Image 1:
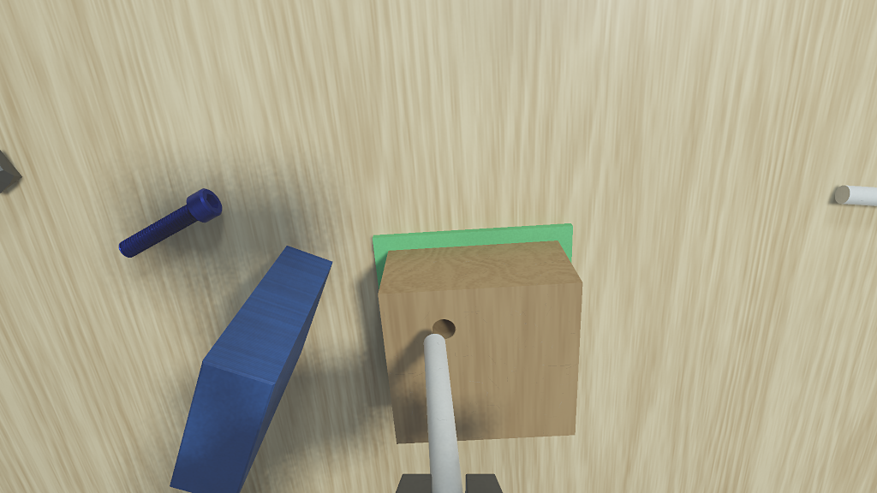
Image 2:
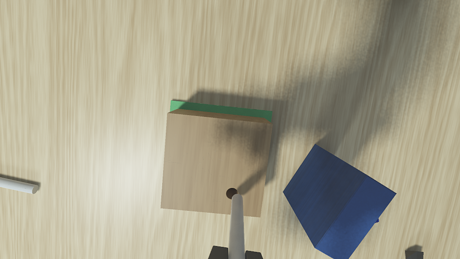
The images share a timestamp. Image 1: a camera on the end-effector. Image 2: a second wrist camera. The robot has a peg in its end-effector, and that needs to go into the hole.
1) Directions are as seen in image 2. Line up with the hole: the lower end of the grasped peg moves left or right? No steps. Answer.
left
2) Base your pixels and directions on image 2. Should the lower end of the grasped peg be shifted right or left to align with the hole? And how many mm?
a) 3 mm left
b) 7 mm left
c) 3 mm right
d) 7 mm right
a
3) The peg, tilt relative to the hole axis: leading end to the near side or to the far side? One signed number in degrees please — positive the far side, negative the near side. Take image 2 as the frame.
1
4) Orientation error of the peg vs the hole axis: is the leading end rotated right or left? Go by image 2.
right
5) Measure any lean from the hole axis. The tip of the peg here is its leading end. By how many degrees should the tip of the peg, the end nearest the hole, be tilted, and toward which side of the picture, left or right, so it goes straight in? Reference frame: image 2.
3° to the left
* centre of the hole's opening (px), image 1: [443, 329]
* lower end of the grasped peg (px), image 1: [434, 343]
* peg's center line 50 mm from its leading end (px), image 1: [443, 451]
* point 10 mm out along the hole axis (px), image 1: [444, 344]
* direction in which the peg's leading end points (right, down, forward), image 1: [-0.06, -0.39, 0.92]
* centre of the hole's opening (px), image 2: [232, 193]
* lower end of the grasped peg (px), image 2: [237, 199]
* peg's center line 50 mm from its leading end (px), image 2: [236, 238]
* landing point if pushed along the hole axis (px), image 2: [236, 194]
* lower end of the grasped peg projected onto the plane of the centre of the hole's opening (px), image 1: [434, 329]
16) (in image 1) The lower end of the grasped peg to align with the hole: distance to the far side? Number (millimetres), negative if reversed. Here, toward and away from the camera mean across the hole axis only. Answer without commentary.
0
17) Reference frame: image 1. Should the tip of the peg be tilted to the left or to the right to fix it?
The tip should be tilted to the right.
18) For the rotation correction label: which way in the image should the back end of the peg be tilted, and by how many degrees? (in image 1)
Left, 3°
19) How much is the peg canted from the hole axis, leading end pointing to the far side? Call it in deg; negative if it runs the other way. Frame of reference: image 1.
-1
